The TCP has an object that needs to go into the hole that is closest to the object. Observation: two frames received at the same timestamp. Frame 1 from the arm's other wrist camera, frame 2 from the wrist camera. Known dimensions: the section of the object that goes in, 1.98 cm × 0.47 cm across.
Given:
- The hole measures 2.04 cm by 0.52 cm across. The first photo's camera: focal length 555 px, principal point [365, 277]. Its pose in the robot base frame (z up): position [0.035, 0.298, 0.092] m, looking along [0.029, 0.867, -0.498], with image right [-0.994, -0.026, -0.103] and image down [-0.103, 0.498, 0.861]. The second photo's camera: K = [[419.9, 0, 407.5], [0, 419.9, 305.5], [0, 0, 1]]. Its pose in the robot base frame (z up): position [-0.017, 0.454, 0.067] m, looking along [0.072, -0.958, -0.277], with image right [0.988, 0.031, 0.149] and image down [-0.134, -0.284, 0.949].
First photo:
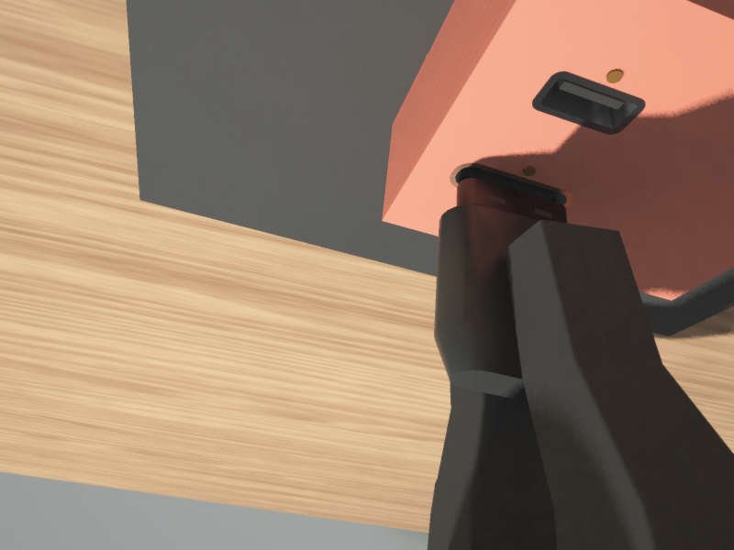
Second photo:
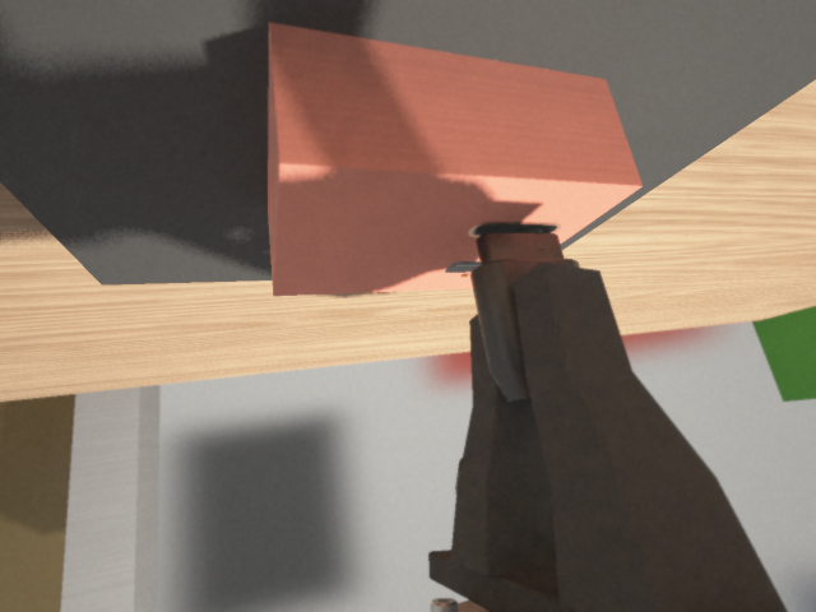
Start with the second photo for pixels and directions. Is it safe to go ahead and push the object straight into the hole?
Yes. It's lined up and straight, so slide it straight in.
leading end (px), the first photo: [511, 198]
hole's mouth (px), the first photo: [511, 189]
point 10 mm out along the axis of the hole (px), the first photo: [513, 237]
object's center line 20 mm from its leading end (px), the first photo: [515, 302]
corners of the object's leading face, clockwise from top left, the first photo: [465, 174], [570, 206], [554, 220], [452, 190]
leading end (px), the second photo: [517, 237]
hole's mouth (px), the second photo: [515, 229]
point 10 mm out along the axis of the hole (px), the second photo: [526, 272]
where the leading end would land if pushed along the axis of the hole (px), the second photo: [515, 229]
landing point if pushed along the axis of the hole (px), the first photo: [511, 189]
